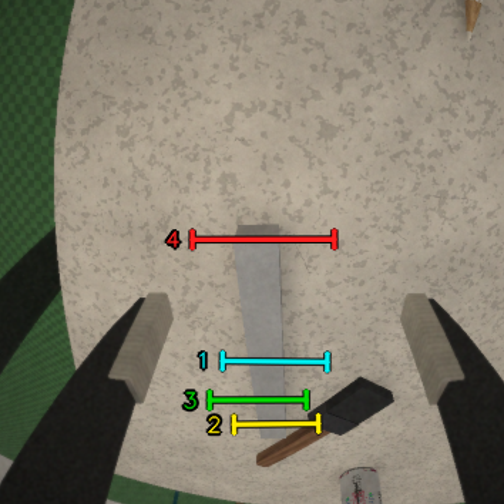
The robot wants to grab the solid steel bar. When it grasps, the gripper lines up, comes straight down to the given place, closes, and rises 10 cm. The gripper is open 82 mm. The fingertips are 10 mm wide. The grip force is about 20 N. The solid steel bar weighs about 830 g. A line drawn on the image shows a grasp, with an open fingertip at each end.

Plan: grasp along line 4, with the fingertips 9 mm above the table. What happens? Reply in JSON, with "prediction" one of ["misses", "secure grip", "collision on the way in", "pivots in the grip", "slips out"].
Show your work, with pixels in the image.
Open fingertips: (192, 239) and (334, 239)
Way in: clear.
The fingers overlap it by 12 mm from their tips.
Width at the pads: 24 mm
Once gripped, the pads press on it head-on.
Weight: about 830 g
Center of mass: (267, 360), 103 mm horizontally from the middle of where it's gripped
That's more twist than the pads can resist.
Answer: {"prediction": "pivots in the grip"}
